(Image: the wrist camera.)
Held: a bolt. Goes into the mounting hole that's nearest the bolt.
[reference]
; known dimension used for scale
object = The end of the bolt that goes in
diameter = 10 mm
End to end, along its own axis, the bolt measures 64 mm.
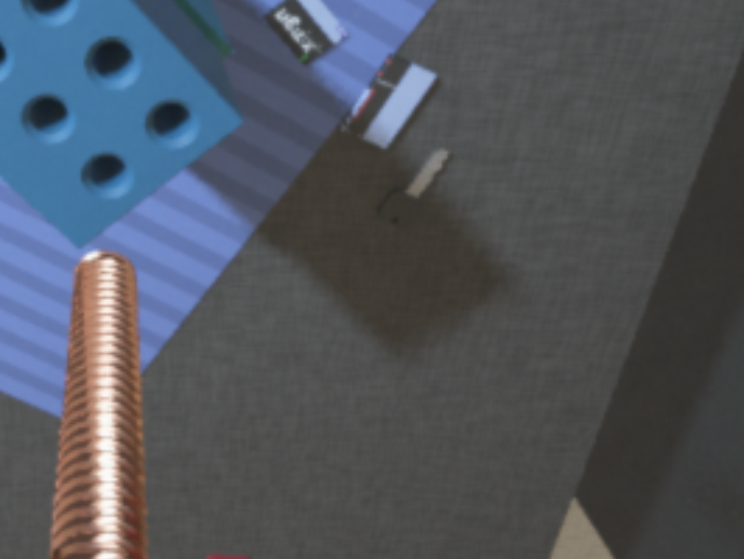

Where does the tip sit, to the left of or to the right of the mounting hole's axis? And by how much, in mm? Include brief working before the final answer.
Tip at (105, 275), mounting hole at (113, 63)
Gap along the axis ≈ 85.9 mm
Pushed straight in, it lands at (109, 74)
Its miss has a component of 3.0 px to the left
Scale that way ≈ 3.85 px/mm
Offset = 3.0 / 3.85 = 0.8 mm
=> 0.8 mm left

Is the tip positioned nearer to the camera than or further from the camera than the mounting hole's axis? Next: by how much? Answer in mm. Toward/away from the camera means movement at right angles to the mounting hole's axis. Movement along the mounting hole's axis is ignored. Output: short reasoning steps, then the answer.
Tip at (105, 275), mounting hole at (113, 63)
Gap along the axis ≈ 85.9 mm
Pushed straight in, it lands at (109, 74)
Its miss has a component of 11.2 px further from the camera
Scale that way ≈ 3.6 px/mm
Offset = 11.2 / 3.6 = 3.1 mm
=> 3.1 mm further
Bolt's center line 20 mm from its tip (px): (103, 368)
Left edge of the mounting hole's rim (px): (92, 63)
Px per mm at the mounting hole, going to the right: 3.9
